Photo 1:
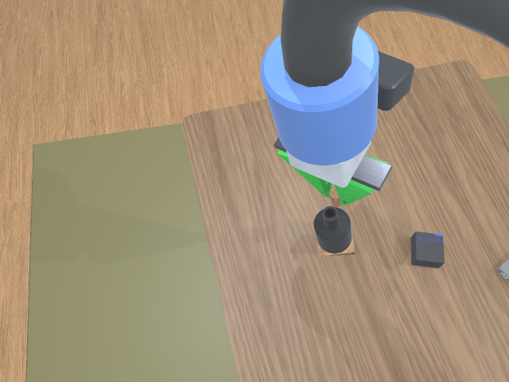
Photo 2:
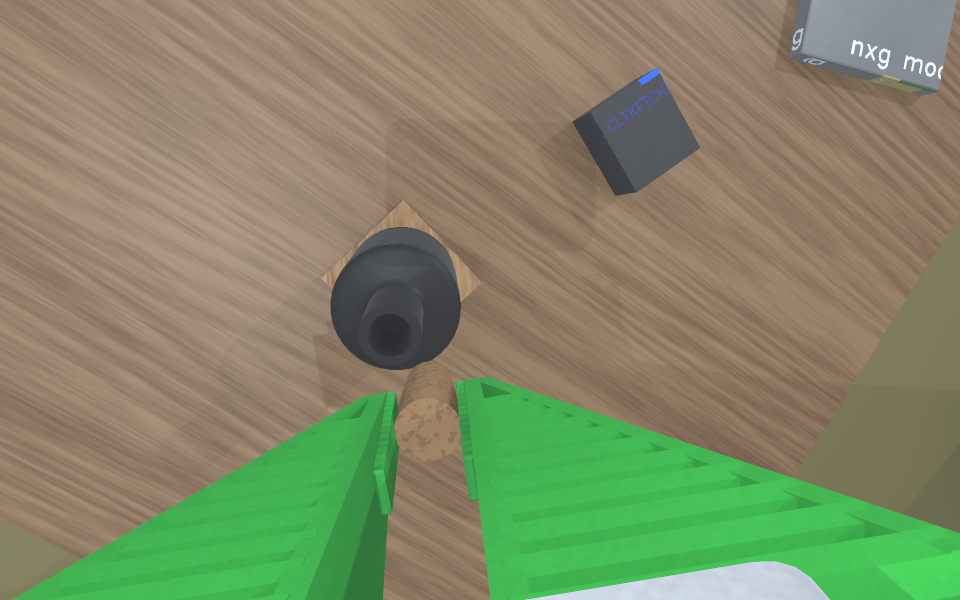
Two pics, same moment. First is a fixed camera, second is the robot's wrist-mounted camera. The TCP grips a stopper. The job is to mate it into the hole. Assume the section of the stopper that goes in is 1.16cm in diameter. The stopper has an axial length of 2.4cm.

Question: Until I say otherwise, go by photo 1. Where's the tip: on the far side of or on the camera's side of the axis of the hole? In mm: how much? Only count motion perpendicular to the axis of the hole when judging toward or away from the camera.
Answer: Camera's side, 7.0 mm
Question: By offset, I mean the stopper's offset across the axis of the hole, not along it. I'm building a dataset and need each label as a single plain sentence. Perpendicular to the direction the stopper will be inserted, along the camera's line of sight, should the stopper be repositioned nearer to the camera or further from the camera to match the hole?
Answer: It should be repositioned further from the camera.
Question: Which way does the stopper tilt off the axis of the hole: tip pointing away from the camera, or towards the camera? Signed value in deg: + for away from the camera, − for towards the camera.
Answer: 0
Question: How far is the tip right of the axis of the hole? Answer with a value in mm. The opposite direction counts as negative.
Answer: 8.7
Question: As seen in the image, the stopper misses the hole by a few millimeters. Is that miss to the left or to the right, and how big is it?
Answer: To the right, 8.7 mm
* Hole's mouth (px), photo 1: (330, 213)
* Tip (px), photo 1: (337, 203)
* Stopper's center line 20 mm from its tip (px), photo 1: (335, 194)
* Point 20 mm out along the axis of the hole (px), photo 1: (328, 206)
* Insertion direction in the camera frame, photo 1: [0.21, 0.43, 0.88]
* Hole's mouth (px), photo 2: (390, 335)
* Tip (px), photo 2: (429, 383)
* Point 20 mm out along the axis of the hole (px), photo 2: (384, 358)
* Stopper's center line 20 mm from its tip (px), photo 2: (428, 421)
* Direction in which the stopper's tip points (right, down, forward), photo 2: [-0.06, -0.24, 0.97]
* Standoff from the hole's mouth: 40.1 mm
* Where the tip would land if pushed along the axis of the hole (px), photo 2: (430, 331)
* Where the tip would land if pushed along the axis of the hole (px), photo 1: (339, 218)
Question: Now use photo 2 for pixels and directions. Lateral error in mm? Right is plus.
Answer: 10.9 mm
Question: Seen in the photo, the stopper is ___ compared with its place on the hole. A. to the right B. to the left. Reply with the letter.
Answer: A
